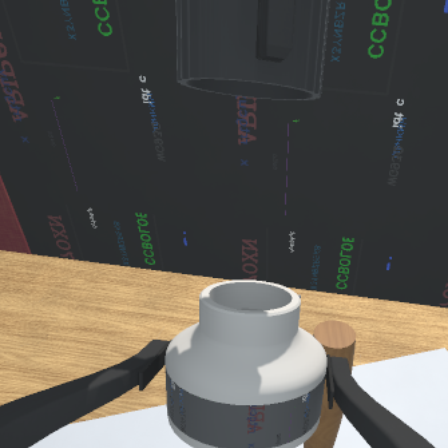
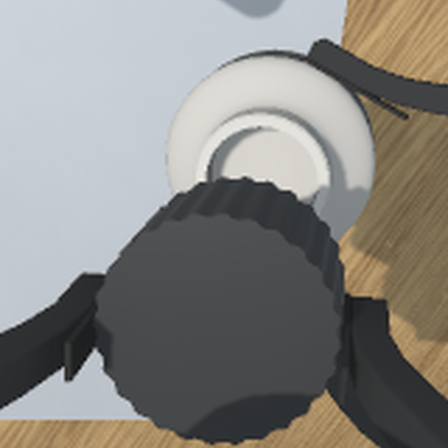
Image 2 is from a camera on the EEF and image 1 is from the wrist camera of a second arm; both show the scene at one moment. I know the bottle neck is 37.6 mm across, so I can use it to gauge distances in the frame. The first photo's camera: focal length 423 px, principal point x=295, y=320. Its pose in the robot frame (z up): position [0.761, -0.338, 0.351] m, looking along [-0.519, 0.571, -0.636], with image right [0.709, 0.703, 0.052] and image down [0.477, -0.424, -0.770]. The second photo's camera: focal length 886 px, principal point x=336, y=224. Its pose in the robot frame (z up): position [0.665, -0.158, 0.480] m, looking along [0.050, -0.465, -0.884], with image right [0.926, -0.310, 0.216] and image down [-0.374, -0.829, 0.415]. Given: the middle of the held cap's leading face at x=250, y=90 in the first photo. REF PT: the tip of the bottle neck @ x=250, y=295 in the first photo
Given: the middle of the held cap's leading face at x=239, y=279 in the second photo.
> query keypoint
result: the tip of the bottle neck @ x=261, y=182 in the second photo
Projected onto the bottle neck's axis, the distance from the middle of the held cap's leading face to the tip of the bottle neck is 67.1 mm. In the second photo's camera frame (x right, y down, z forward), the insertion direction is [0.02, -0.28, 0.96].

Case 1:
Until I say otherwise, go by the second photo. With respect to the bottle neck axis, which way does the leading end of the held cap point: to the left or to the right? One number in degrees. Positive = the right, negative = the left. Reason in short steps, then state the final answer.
Leading end at x=239, y=279
20 mm back along its center line: x=223, y=316
If it were straight, that would be at x=225, y=317
The difference has a component of 1.9 px to the left
At about 5.55 px/mm, that's 1.9 / 5.55 = 0.3 mm
Its back end leans asin(0.3 / 20) = 1° that way, so its leading end points to the right
=> 1

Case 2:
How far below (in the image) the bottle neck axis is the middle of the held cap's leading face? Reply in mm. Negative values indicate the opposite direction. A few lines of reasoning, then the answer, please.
Leading end at x=239, y=279, bottle neck at x=261, y=182
Gap along the axis ≈ 67.1 mm
Pushed straight on, it lands at x=270, y=197
Its miss has a component of 14.9 px toward the bottom of the picture
Scale that way ≈ 3.55 px/mm
Offset = 14.9 / 3.55 = 4.2 mm
=> 4.2

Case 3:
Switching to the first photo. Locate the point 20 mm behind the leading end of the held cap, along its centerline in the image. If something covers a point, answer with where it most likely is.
x=253, y=11

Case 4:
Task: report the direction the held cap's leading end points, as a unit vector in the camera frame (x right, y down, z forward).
[-0.08, 0.92, 0.38]

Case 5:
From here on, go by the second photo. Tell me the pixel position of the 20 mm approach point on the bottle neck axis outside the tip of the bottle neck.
x=253, y=200

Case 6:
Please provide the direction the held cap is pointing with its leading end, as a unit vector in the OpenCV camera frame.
[0.04, -0.27, 0.96]

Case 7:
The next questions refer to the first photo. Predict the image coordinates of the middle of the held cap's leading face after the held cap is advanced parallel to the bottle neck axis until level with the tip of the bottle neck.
x=242, y=298

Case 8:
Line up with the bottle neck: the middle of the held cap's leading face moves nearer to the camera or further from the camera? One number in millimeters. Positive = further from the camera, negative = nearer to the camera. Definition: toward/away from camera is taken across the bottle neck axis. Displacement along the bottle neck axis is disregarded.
3.7

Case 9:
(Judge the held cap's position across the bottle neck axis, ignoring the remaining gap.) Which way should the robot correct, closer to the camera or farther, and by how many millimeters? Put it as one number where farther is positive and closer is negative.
+3.7 mm
